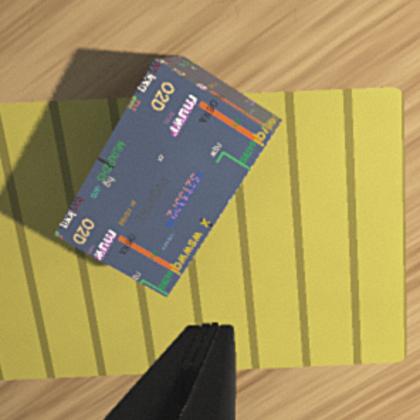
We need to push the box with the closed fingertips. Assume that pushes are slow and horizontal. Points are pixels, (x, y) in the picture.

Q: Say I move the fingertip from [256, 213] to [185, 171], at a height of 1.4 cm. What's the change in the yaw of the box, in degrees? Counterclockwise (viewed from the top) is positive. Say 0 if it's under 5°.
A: 0
